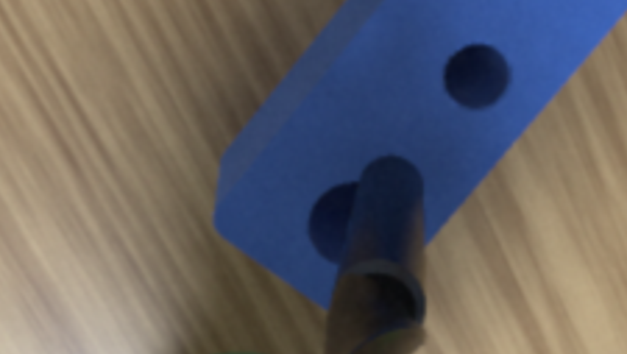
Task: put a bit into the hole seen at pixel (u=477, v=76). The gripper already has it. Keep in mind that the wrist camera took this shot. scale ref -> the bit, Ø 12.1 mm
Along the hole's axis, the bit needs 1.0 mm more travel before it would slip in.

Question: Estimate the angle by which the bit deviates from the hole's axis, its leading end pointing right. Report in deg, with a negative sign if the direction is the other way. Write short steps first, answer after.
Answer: Leading end at (391, 185)
50 mm back along its center line: (380, 283)
If it were straight, that would be at (444, 305)
The difference has a component of 63.5 px left
At about 7.42 px/mm, that's 63.5 / 7.42 = 8.6 mm
Its back end leans asin(8.6 / 50) = 10° that way, so its leading end points right
=> 10
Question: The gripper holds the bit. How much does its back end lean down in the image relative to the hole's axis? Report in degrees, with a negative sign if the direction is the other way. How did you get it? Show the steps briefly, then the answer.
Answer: Leading end at (391, 185)
50 mm back along its center line: (380, 283)
If it were straight, that would be at (444, 305)
The difference has a component of 22.1 px up in the image
At about 6.93 px/mm, that's 22.1 / 6.93 = 3.2 mm
Its back end leans asin(3.2 / 50) = 4° that way, so its leading end points down in the image
=> -4
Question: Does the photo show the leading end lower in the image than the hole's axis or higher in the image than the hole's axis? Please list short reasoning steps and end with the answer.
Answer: Leading end at (391, 185), hole at (477, 76)
Gap along the axis ≈ 1.0 mm
Pushed straight in, it lands at (390, 183)
Its miss has a component of 104.5 px down in the image
Scale that way ≈ 5.19 px/mm
Offset = 104.5 / 5.19 = 20.1 mm
=> lower
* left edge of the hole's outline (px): (444, 77)
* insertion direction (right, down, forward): [-0.09, -0.23, 0.97]
